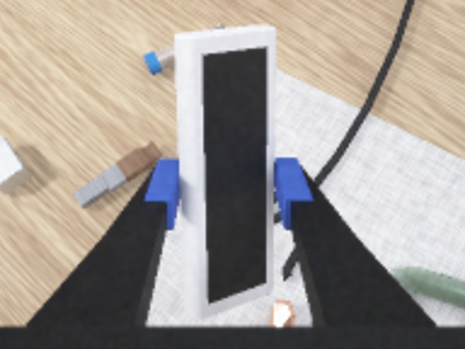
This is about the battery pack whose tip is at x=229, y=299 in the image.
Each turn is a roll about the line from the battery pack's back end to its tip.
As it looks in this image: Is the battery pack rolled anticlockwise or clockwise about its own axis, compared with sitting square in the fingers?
Anticlockwise
